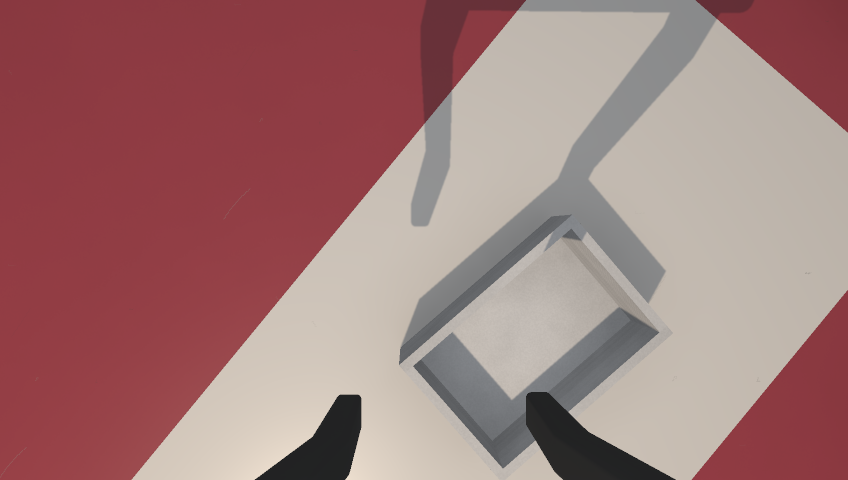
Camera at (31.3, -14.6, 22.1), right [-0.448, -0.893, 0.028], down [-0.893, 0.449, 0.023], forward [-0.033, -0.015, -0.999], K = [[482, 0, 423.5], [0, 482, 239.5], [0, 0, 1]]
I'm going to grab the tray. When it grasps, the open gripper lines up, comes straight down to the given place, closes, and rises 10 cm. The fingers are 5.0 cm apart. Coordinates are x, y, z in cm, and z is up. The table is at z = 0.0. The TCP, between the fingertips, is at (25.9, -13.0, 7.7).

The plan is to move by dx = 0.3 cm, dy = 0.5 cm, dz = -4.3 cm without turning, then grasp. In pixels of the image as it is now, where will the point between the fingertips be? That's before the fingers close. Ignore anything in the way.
(420, 368)

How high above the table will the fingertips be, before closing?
3.4 cm

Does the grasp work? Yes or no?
No
